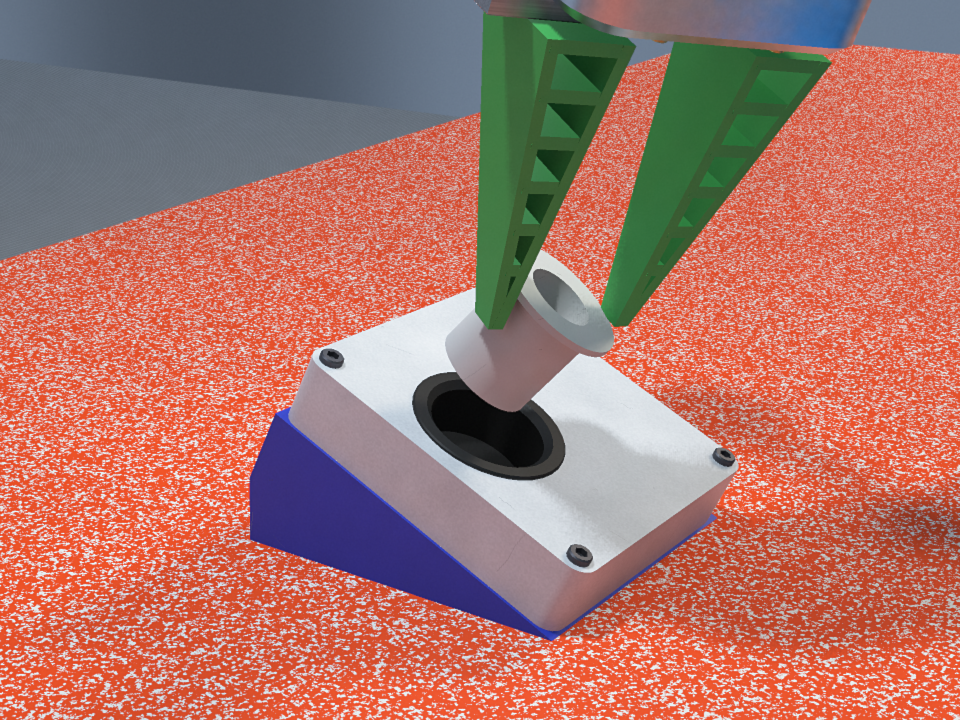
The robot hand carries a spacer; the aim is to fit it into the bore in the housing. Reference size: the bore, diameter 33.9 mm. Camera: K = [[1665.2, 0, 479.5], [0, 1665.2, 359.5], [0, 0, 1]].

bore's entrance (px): x=490, y=422
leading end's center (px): x=484, y=371
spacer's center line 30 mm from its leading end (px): x=558, y=299
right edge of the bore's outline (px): x=545, y=448
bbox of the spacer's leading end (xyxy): [445, 331, 523, 411]
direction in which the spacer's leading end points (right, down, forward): [-0.65, 0.64, 0.42]
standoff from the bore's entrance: 14.6 mm
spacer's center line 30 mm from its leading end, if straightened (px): x=527, y=282
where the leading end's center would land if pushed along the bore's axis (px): x=465, y=412
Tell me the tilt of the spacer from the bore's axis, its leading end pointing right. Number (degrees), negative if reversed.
-18
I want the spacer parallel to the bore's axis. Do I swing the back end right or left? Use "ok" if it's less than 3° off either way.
left
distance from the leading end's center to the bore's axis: 7.6 mm
